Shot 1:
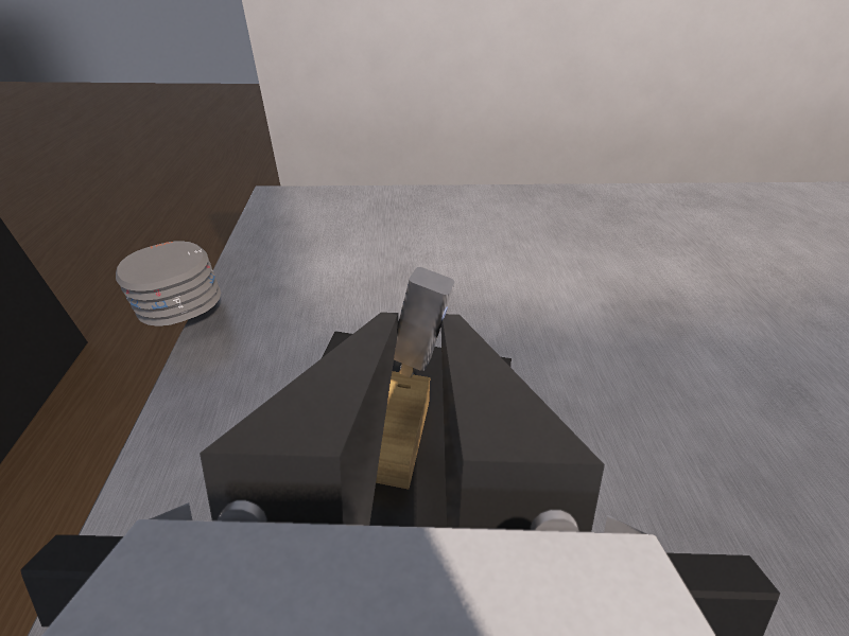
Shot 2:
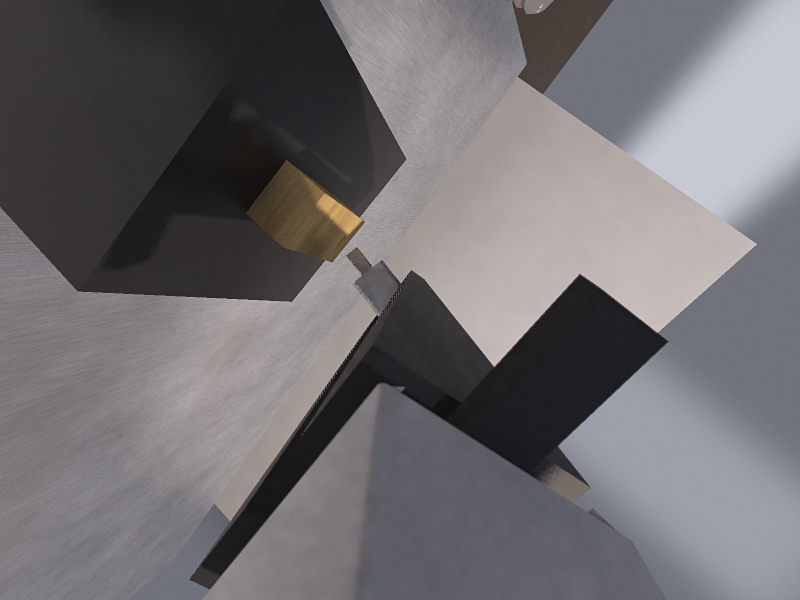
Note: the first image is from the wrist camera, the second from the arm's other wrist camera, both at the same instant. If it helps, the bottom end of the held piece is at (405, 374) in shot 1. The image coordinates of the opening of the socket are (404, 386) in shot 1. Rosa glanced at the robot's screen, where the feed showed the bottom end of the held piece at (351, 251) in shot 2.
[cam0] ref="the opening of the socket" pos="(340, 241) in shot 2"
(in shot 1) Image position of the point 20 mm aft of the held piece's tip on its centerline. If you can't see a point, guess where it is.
(416, 336)

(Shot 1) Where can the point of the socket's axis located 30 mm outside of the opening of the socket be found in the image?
(403, 327)

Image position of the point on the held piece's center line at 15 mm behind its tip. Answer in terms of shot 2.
(377, 284)

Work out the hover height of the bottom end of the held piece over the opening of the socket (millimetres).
4.9

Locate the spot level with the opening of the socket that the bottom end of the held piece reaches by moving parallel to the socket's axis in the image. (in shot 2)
(342, 242)

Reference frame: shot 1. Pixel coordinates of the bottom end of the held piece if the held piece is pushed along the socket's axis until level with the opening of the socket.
(405, 383)

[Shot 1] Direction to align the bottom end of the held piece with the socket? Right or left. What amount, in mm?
0.5 mm left

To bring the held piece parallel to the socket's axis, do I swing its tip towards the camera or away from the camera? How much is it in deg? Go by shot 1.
0°

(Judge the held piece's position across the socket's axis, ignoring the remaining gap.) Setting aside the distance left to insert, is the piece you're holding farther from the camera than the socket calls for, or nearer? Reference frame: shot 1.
Farther

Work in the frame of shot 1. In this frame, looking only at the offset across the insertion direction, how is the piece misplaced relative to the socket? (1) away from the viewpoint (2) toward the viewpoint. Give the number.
1

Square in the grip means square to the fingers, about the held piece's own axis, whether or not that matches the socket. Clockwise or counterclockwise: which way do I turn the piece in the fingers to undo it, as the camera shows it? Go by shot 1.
counterclockwise

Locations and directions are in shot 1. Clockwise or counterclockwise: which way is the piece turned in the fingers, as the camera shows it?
clockwise

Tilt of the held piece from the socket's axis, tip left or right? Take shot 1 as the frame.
left

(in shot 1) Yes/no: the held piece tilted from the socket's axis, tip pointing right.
no
